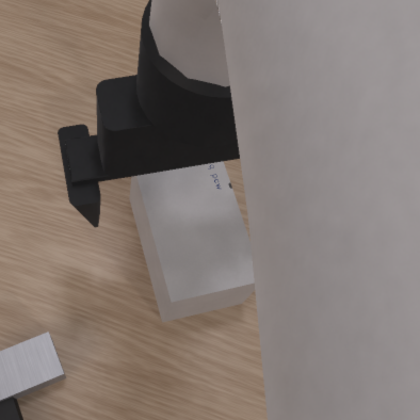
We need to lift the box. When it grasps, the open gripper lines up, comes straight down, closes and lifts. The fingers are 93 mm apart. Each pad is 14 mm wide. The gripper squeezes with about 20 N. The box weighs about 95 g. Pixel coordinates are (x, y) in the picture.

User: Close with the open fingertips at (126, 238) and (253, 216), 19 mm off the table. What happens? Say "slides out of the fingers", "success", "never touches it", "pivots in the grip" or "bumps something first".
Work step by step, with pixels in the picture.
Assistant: Way in: clear.
The fingers overlap it by 48 mm from their tips.
Width at the pads: 58 mm
Once gripped, the pads press on it head-on.
Weight: about 95 g
Center of mass: (189, 235), 11 mm horizontally from the middle of where it's gripped
The pads can hold that.
Answer: success
